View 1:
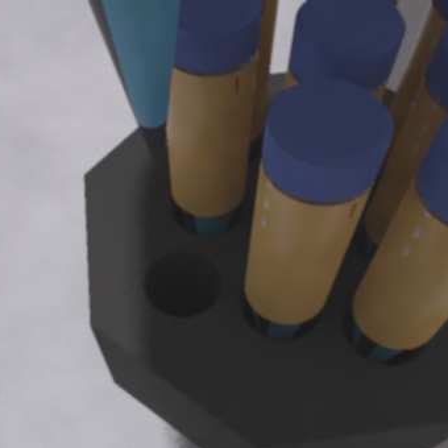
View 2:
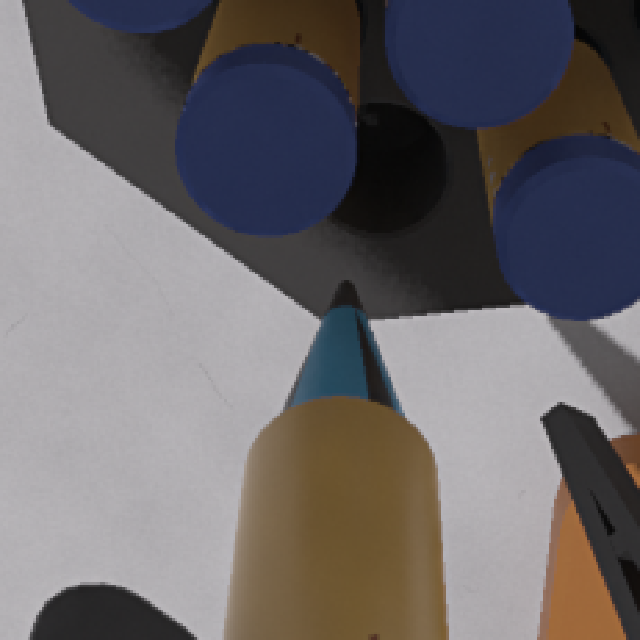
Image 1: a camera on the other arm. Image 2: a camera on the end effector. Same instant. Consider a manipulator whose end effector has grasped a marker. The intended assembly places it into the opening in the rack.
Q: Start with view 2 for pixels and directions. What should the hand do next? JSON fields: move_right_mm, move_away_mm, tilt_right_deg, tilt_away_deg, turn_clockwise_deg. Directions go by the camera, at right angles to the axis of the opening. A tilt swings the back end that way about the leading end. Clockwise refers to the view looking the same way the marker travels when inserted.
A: {"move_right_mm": 4.0, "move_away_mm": -0.7, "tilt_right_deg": 0, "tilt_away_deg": -2, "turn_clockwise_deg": 0}
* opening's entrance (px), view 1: (183, 281)
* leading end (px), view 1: (157, 160)
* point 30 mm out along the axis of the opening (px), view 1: (178, 201)
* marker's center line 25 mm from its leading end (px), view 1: (140, 36)
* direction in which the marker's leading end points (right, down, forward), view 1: [0.03, 0.45, 0.89]
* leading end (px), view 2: (346, 287)
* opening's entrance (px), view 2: (379, 170)
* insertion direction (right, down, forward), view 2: [0.00, -0.48, 0.88]
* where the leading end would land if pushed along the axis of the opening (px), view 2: (351, 175)
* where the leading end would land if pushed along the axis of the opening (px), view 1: (170, 273)
